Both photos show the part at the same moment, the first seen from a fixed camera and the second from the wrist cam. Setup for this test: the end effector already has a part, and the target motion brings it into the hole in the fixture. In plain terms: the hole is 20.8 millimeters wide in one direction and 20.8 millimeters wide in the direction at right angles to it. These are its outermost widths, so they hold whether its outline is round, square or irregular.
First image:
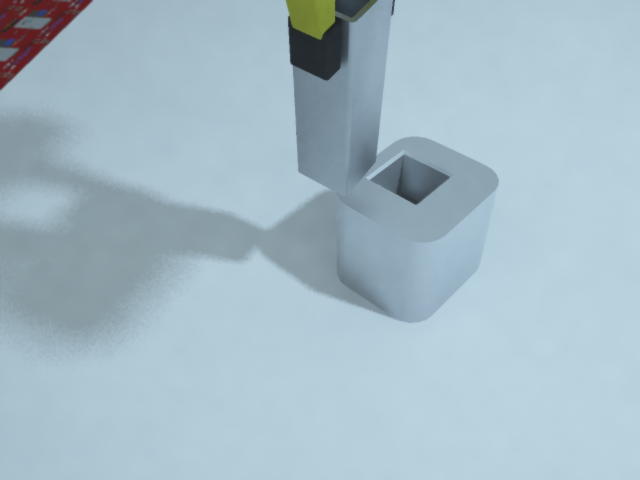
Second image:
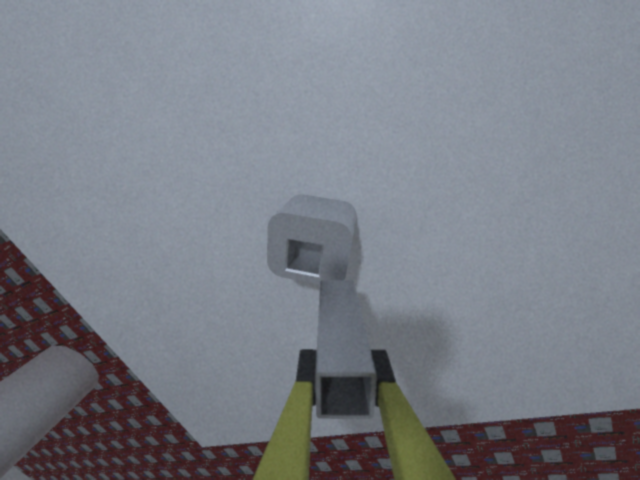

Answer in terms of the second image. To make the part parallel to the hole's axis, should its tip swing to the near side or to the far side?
near side

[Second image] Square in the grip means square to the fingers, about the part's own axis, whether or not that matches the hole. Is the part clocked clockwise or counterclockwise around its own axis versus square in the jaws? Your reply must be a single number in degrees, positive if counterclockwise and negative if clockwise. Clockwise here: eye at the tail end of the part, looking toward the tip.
0

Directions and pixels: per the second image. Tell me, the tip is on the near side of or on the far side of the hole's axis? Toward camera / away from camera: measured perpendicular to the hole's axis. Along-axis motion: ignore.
far side

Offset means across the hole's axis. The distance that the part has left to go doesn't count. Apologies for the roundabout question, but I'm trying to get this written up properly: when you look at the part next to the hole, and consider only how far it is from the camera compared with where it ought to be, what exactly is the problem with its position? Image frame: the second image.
It's too far from the camera

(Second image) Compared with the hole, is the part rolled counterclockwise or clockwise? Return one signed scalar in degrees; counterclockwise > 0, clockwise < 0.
8

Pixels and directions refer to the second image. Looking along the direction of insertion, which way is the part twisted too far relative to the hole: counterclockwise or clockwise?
counterclockwise

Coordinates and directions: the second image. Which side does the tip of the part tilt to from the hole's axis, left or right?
left
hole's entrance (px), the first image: [409, 176]
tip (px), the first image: [337, 165]
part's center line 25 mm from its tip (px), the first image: [338, 112]
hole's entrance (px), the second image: [303, 258]
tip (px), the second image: [337, 295]
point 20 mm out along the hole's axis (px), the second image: [294, 275]
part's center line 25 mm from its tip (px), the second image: [339, 321]
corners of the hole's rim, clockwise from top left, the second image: [288, 240], [321, 246], [318, 275], [286, 269]
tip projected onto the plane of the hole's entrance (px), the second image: [339, 284]
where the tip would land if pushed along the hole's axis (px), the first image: [337, 192]

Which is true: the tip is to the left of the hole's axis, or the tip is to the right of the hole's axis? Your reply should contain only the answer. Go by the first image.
left
